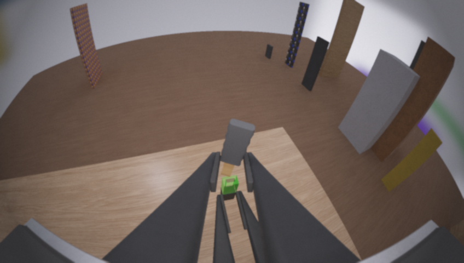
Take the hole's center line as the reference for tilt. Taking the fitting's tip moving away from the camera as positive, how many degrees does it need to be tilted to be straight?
2°

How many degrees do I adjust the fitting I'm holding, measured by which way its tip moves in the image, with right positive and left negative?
5°

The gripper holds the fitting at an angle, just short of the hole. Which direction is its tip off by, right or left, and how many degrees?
Left, 5 degrees

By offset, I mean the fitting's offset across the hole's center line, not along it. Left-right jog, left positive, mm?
-4 mm

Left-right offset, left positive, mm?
4 mm

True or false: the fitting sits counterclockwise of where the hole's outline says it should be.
False.

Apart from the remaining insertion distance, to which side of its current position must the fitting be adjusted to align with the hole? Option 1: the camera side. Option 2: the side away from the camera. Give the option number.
2

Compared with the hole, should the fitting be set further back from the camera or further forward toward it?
Further back
